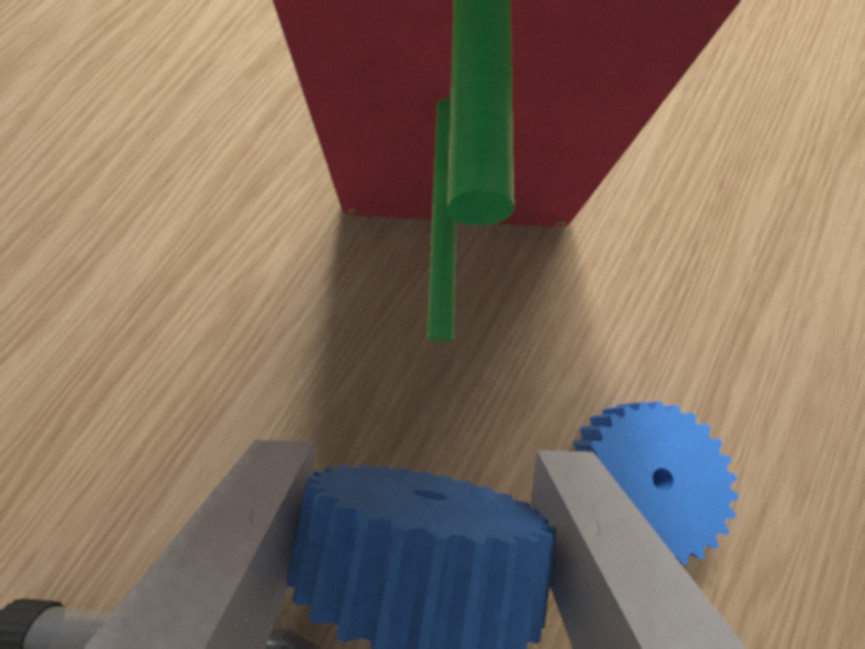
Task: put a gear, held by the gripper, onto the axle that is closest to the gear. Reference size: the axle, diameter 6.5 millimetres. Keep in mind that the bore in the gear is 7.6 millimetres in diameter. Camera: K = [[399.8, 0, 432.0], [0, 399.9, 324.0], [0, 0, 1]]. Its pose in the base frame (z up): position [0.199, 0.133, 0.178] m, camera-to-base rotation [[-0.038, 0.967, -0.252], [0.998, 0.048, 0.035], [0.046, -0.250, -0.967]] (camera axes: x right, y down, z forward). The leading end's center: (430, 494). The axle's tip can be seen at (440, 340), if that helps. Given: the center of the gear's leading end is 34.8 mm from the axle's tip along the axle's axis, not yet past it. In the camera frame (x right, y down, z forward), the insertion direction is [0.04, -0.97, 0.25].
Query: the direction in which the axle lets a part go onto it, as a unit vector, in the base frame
[-1.00, 0.00, 0.00]

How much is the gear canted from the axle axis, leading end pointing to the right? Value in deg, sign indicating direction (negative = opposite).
8.1

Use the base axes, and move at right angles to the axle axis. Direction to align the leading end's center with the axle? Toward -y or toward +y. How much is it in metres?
0.0010 m +y

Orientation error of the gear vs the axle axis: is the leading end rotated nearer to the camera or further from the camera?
nearer

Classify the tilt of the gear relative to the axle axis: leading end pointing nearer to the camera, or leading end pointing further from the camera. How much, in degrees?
4.0° nearer

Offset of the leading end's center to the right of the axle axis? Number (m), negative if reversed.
-0.0010

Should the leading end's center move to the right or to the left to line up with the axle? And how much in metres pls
0.0010 m right

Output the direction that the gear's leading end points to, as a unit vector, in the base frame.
[-0.99, 0.14, 0.08]

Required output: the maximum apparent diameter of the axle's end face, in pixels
27

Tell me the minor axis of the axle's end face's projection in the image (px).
6

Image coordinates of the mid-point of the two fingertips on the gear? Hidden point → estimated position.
(424, 480)

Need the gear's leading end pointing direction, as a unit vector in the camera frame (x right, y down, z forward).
[0.18, -0.97, 0.18]

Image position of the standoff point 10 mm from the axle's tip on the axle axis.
(439, 381)

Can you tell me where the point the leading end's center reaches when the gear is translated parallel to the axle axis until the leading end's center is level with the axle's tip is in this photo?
(436, 339)
